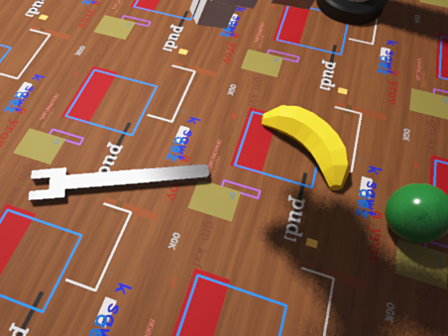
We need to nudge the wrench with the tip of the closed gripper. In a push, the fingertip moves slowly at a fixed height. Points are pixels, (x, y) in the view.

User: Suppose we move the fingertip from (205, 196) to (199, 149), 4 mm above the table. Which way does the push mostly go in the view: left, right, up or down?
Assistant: up

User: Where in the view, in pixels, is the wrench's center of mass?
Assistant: (112, 180)

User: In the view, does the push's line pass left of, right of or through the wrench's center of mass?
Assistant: Right of it

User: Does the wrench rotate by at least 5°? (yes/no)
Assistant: yes
